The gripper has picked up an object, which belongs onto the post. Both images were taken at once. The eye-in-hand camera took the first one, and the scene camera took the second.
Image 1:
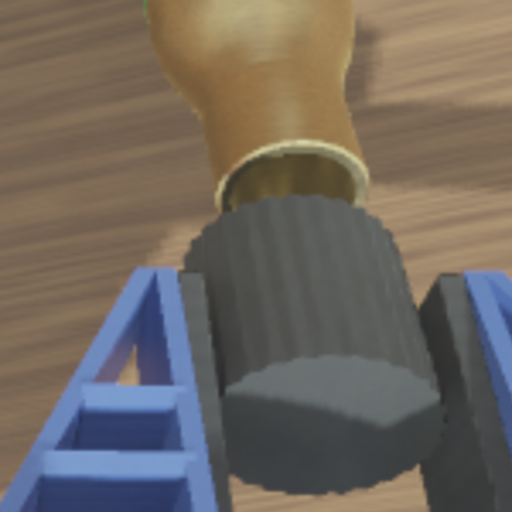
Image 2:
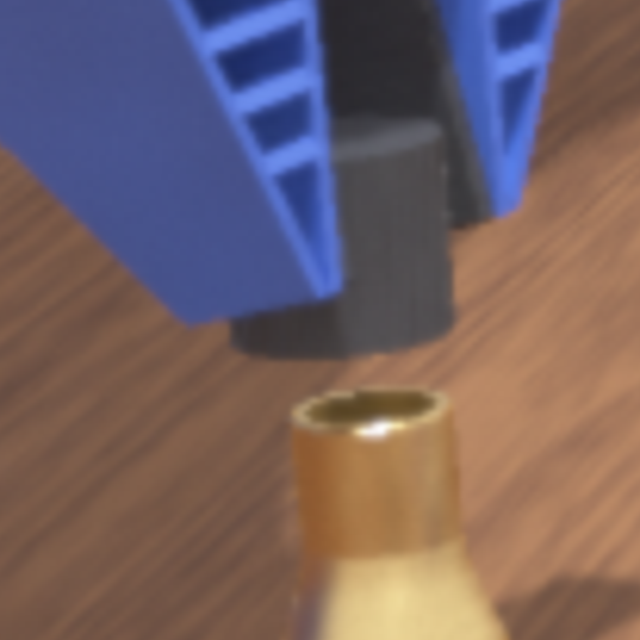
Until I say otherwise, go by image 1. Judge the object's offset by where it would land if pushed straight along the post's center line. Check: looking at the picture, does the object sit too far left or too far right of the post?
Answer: Too far left
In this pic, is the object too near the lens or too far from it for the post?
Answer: Too far
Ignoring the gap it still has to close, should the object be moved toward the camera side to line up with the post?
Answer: Yes
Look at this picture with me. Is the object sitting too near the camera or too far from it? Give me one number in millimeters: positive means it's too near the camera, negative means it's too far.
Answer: -3 mm
